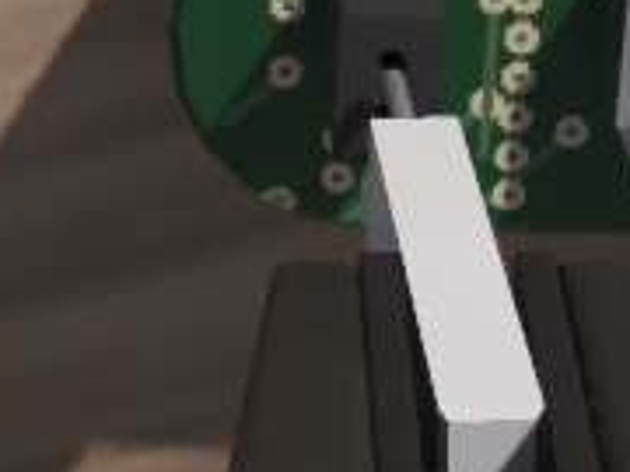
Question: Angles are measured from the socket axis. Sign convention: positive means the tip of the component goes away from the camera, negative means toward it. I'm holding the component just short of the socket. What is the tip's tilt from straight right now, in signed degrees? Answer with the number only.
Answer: -2

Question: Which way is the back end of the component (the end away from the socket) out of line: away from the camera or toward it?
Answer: Away from the camera

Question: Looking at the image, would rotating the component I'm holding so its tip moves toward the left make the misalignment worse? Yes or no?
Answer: Yes

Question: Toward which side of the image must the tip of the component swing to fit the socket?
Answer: Right
